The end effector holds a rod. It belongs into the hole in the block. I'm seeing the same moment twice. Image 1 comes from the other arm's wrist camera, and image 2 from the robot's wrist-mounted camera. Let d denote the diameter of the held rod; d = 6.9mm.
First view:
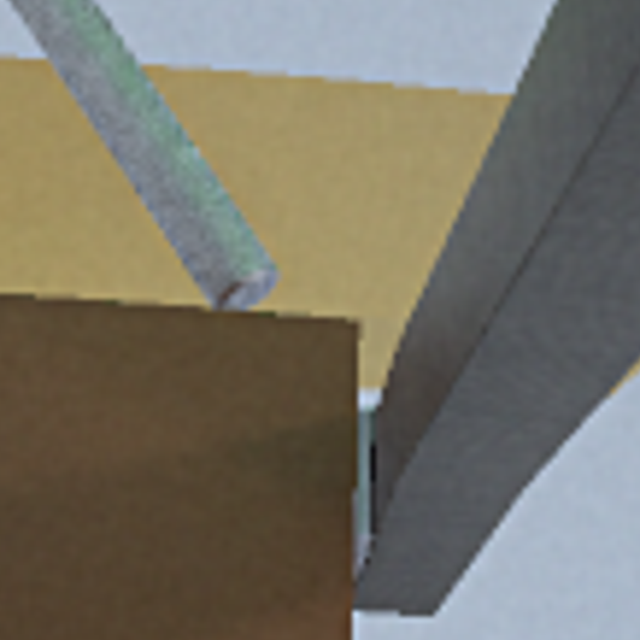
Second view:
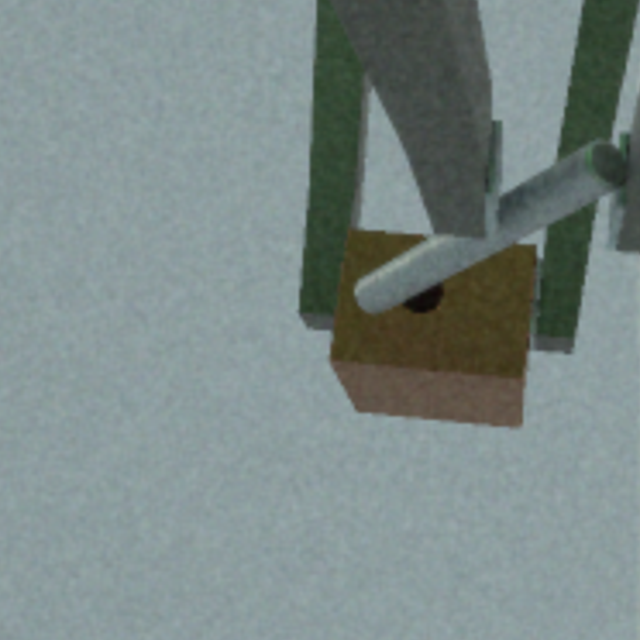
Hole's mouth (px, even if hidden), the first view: (163, 367)
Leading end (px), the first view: (249, 296)
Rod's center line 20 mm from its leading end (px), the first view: (137, 127)
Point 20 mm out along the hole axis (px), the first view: (175, 168)
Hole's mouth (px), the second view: (421, 291)
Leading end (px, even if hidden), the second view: (371, 295)
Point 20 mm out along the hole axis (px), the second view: (412, 252)
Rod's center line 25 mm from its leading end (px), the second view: (444, 254)
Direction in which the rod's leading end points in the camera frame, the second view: [-0.54, 0.28, 0.80]
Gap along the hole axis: 10 mm
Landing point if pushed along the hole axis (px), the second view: (377, 313)
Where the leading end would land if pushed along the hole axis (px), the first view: (245, 399)
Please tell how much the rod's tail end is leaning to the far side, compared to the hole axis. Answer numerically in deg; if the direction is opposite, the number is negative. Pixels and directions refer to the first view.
-4
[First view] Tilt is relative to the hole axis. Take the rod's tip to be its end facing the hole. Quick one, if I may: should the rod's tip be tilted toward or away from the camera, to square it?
Toward
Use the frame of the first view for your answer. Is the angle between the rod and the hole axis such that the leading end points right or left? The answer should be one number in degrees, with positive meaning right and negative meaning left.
33
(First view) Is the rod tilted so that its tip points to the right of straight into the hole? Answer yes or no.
yes
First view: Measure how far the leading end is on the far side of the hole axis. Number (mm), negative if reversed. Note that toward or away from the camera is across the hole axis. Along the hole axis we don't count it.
5
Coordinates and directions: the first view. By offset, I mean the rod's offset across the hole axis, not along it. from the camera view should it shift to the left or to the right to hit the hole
to the left
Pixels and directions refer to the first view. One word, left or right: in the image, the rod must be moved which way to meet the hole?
left
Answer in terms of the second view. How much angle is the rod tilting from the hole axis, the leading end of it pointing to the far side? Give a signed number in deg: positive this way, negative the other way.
12
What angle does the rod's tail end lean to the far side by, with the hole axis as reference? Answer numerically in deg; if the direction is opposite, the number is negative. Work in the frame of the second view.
-12
